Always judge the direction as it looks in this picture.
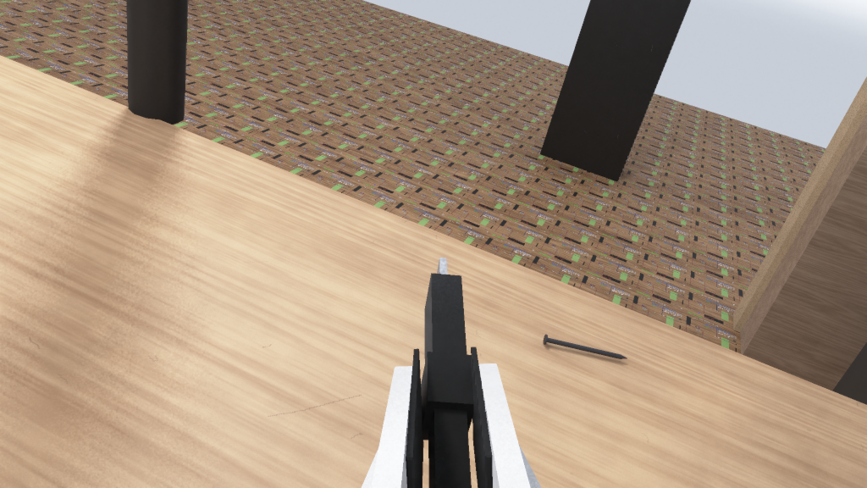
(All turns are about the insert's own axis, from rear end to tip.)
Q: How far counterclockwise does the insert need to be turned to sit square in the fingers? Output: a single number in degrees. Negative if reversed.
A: 10
